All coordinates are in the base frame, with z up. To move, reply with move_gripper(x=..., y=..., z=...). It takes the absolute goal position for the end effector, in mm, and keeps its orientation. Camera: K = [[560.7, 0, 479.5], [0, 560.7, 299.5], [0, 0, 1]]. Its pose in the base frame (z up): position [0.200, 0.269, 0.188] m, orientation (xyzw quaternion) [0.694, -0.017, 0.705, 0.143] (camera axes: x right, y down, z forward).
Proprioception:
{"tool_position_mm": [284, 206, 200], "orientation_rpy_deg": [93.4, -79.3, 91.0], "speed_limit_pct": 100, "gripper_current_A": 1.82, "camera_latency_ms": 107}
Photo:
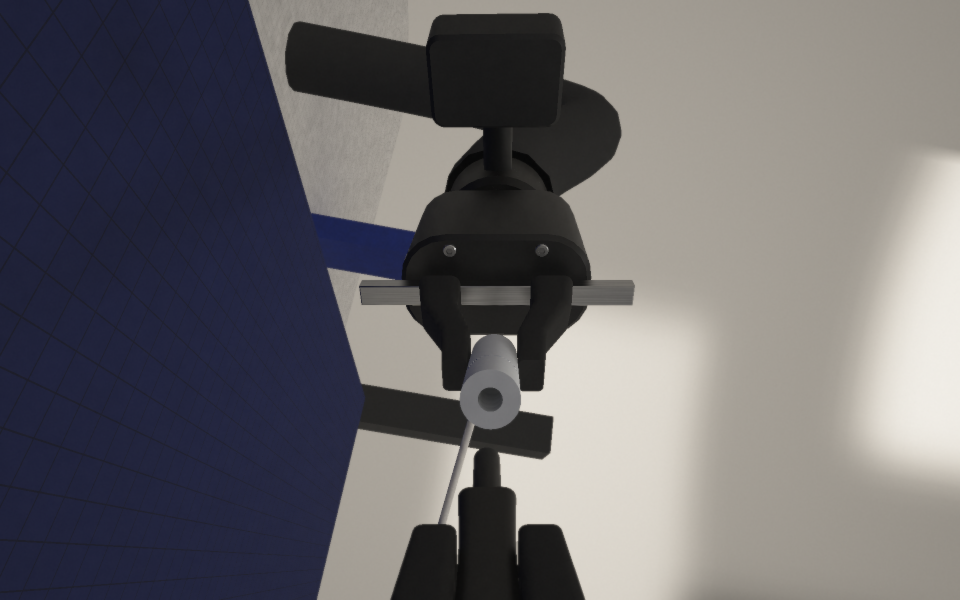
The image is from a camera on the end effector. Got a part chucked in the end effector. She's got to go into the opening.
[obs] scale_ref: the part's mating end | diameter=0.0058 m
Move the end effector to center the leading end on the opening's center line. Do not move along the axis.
move_gripper(x=285, y=215, z=199)
